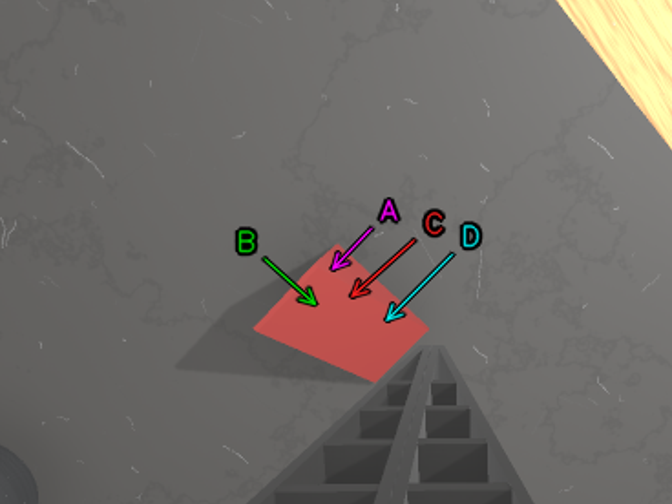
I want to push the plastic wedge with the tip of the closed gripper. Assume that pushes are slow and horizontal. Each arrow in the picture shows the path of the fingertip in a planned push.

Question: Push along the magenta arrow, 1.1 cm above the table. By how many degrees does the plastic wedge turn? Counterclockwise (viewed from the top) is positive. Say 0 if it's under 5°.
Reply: 21
